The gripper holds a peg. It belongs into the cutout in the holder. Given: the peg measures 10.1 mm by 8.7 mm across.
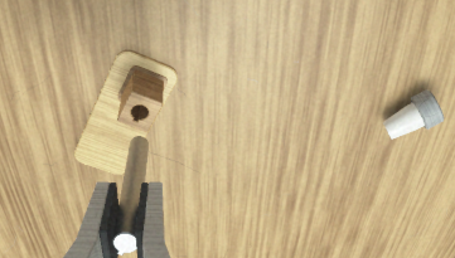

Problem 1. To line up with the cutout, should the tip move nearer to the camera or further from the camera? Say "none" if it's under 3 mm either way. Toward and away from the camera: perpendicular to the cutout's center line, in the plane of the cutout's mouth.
none
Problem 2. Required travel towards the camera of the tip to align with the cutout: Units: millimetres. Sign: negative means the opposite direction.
-2.1
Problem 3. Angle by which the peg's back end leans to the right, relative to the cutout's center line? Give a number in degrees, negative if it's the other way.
-1
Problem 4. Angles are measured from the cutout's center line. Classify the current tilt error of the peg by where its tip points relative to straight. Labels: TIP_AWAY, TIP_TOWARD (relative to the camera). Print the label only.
TIP_AWAY
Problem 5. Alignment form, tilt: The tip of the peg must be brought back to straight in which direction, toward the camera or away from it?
The tip must be brought back 10° toward the camera.
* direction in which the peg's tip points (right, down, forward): [-0.03, -0.55, 0.83]
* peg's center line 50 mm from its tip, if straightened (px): [132, 227]
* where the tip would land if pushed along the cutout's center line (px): [142, 109]
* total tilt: 10°
